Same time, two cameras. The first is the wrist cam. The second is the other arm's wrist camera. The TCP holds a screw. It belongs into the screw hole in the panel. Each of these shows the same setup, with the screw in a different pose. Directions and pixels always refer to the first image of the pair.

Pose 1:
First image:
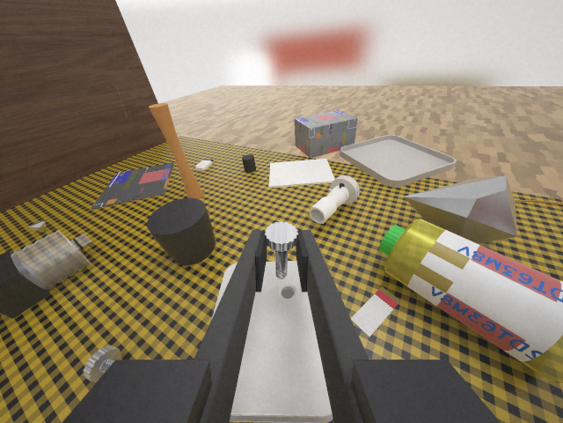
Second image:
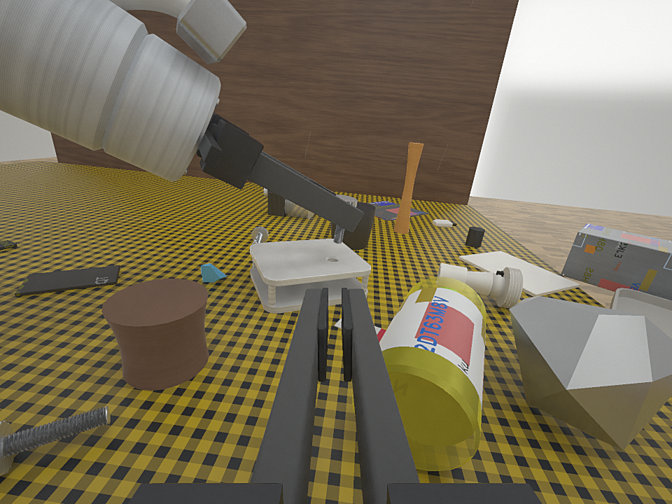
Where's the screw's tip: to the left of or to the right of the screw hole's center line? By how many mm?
2.6 mm left

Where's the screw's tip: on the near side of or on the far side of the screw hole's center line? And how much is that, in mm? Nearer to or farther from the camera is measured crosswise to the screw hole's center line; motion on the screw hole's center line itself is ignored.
4.8 mm to the far side

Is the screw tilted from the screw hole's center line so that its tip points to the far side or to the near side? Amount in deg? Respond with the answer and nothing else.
2.8 deg to the near side

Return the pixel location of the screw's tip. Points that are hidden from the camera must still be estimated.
[281, 274]

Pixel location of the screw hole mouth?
[287, 291]

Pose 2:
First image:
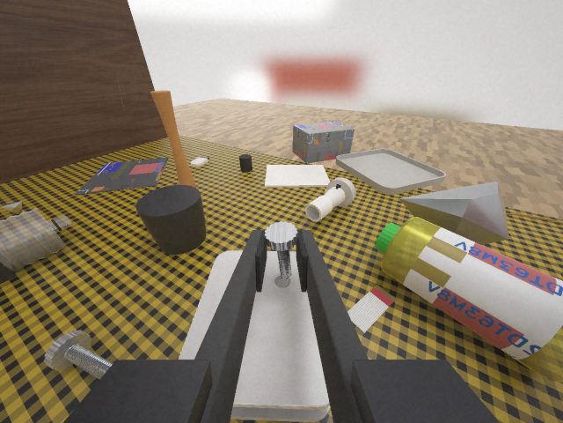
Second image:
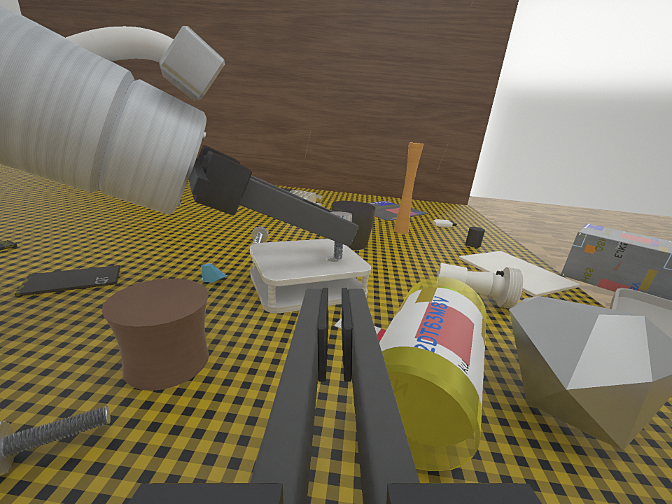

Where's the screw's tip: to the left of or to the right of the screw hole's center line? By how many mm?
3.0 mm right

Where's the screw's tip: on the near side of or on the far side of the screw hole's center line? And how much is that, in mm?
3.1 mm to the far side

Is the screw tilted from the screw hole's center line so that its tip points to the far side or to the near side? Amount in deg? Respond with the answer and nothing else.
0.3 deg to the near side

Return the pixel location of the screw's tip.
[286, 275]

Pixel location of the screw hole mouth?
[281, 279]

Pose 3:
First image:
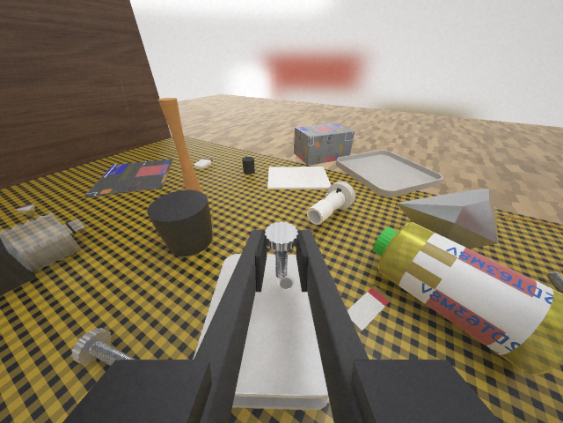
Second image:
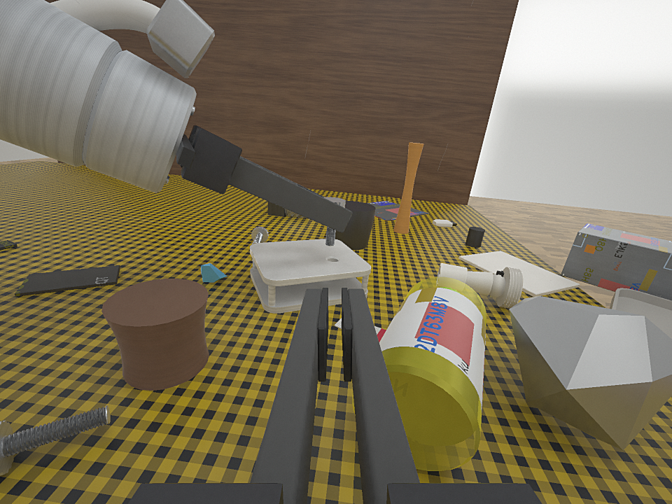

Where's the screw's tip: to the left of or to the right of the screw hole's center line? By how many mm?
3.2 mm left

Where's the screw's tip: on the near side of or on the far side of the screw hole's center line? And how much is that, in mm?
2.7 mm to the near side

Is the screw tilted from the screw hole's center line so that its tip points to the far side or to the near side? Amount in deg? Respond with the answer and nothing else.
0.3 deg to the near side

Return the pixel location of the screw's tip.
[281, 274]

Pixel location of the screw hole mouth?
[285, 281]

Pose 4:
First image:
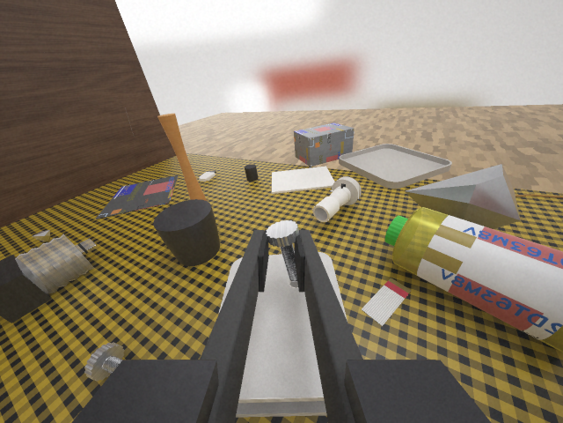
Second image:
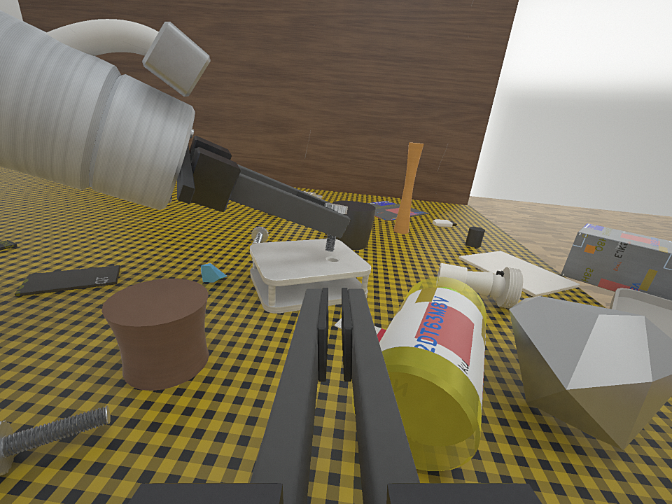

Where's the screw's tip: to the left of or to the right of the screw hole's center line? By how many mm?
0.4 mm left

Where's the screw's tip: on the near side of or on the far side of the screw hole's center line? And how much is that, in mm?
3.9 mm to the near side

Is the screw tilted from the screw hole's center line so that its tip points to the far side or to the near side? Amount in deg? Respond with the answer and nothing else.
7.8 deg to the near side

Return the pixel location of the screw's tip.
[295, 277]

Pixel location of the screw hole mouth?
[295, 280]

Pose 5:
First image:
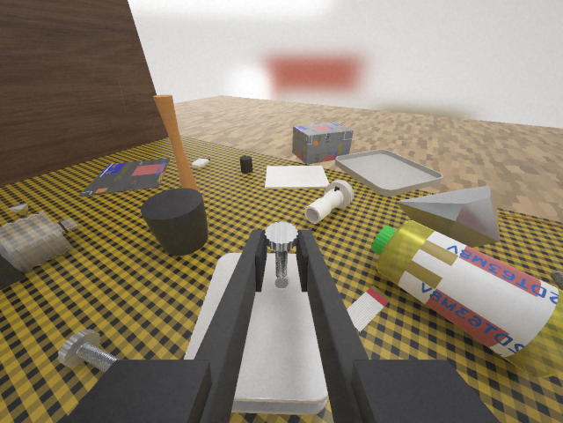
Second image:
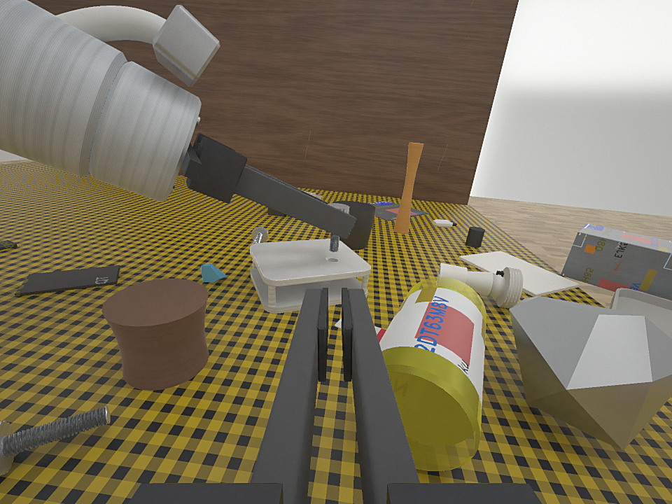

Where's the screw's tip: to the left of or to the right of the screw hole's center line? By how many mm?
0.0 mm

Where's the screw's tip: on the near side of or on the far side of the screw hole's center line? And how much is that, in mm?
0.0 mm

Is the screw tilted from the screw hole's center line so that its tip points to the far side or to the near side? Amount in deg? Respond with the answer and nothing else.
0.0 deg

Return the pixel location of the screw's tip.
[281, 274]

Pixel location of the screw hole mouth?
[281, 281]
